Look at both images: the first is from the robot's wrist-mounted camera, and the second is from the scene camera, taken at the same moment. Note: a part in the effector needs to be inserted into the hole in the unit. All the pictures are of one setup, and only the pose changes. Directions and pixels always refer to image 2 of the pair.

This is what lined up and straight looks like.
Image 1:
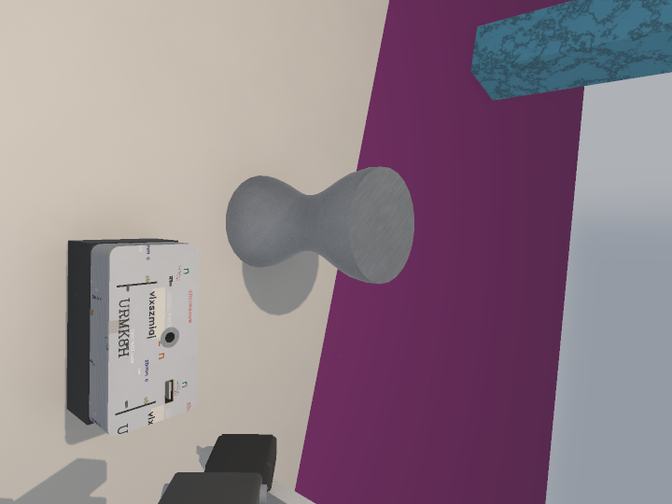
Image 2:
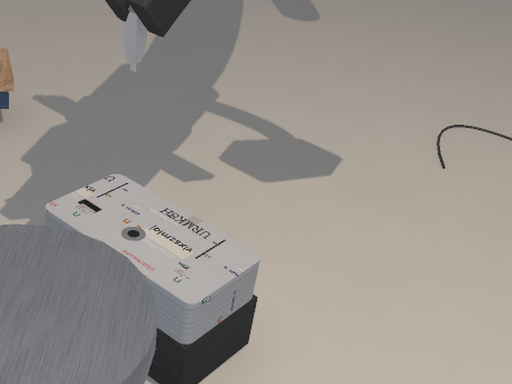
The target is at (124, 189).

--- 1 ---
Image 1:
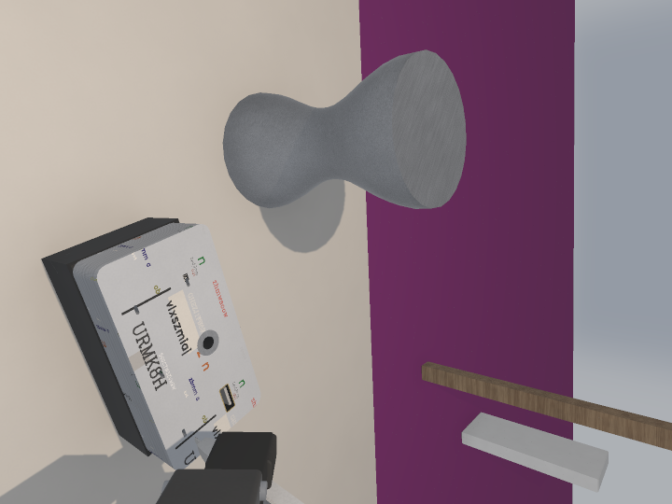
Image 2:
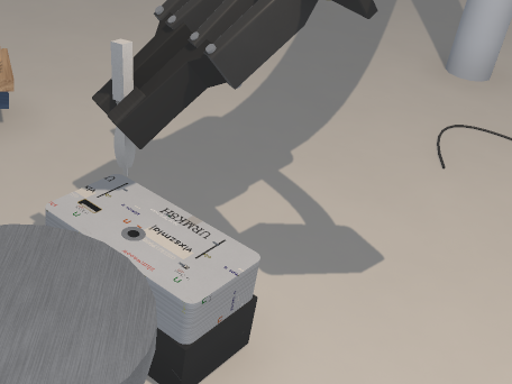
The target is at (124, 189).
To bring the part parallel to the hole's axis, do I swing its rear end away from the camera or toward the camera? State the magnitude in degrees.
toward, 6°

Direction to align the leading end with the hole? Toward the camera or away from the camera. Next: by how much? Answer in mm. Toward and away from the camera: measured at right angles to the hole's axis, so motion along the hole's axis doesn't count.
0.0 mm

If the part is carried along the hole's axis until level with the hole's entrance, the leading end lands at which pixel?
(124, 189)

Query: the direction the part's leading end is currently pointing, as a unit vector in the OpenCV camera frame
[-0.01, 0.89, 0.45]

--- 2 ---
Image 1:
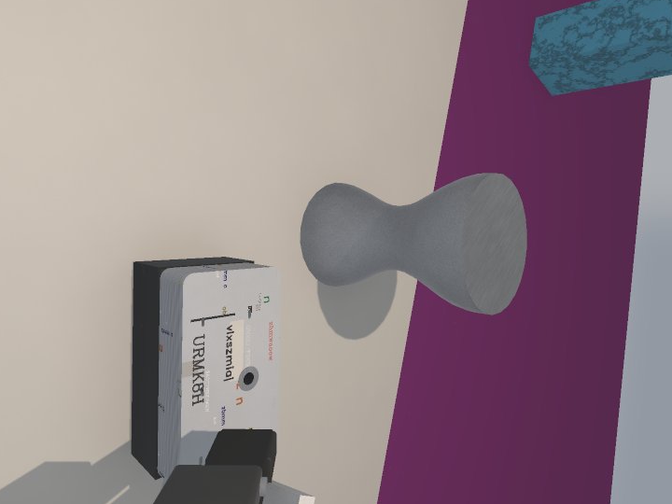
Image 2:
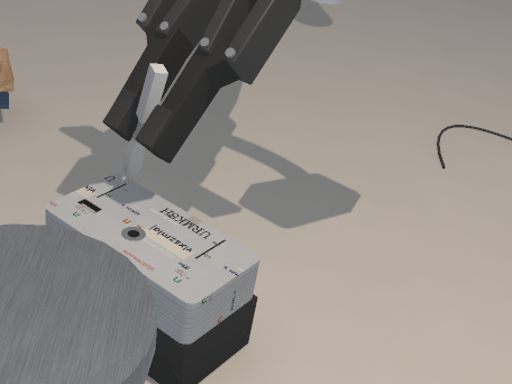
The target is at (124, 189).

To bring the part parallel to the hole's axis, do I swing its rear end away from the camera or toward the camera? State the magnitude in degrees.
away, 8°

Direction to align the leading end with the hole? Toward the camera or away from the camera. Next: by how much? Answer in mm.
toward, 0.7 mm

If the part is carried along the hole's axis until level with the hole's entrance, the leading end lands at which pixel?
(126, 188)

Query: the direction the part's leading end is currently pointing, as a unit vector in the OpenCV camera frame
[-0.26, 0.74, 0.62]

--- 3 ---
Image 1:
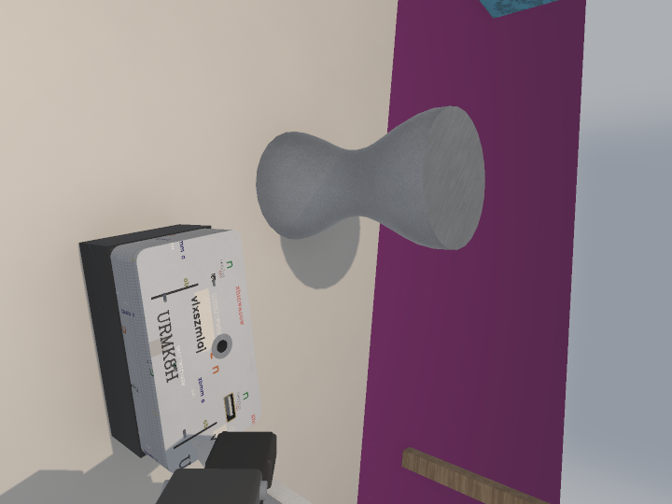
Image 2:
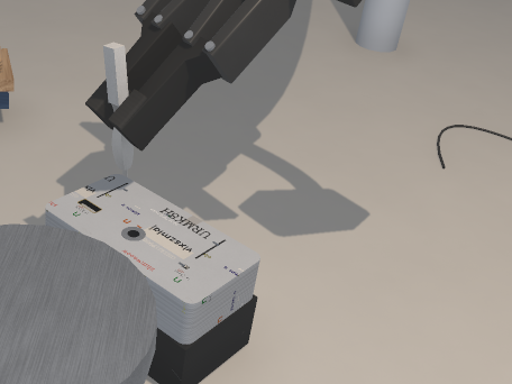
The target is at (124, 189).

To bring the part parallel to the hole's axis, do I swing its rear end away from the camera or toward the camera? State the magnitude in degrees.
toward, 2°

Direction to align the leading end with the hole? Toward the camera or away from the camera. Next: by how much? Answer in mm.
toward, 1.1 mm

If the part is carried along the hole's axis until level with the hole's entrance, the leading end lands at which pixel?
(124, 188)

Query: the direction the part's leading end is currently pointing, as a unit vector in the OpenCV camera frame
[0.04, 0.87, 0.50]

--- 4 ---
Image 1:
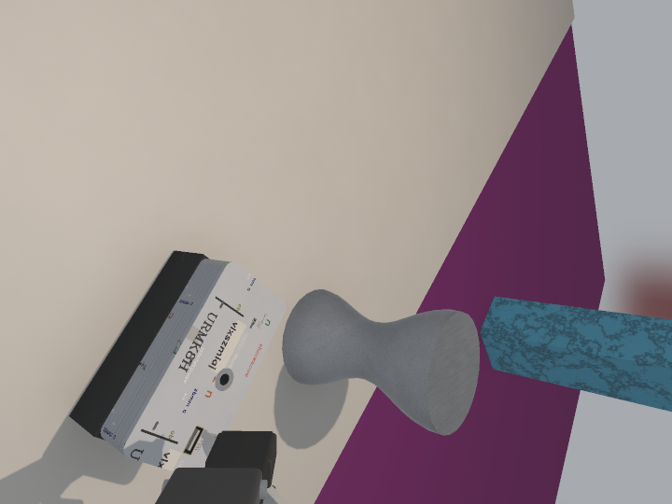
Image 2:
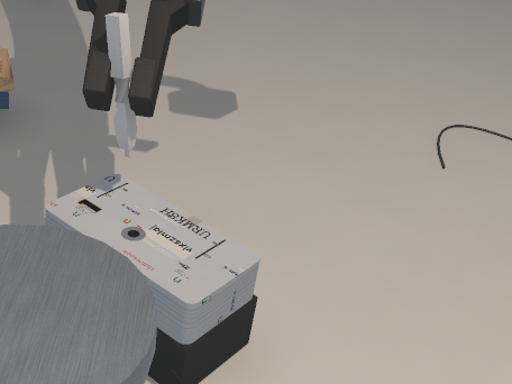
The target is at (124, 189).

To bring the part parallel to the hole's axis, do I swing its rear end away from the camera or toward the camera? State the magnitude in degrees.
toward, 7°

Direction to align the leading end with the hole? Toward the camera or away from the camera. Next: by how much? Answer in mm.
away, 9.0 mm

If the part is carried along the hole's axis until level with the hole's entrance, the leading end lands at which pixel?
(125, 199)

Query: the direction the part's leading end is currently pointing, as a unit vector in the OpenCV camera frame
[0.04, 0.90, 0.43]

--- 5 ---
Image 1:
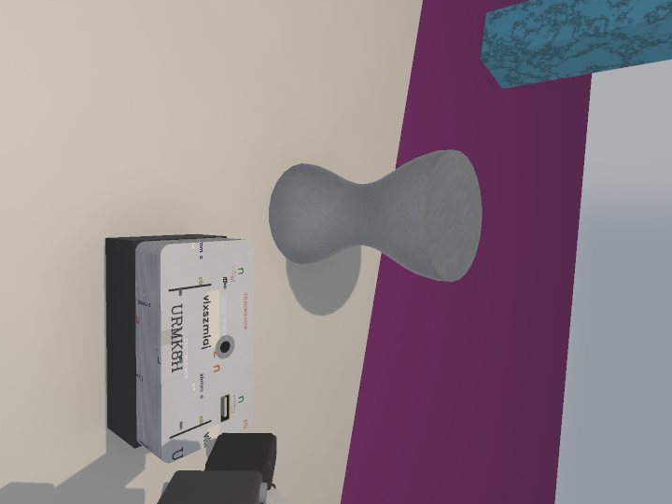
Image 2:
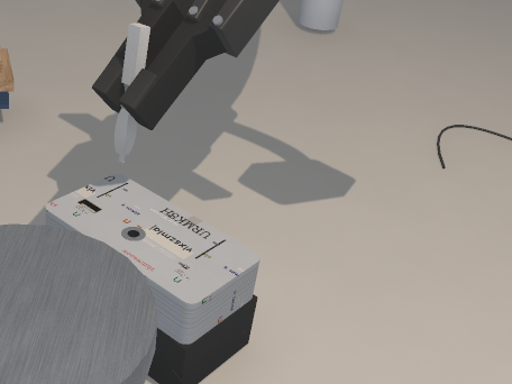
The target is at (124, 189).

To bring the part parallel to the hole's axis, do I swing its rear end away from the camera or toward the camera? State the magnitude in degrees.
toward, 8°

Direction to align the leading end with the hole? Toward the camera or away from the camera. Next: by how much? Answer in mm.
away, 0.4 mm

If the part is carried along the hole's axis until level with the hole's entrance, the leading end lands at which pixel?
(119, 189)

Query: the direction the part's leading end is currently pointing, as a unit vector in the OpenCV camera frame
[-0.16, 0.91, 0.39]
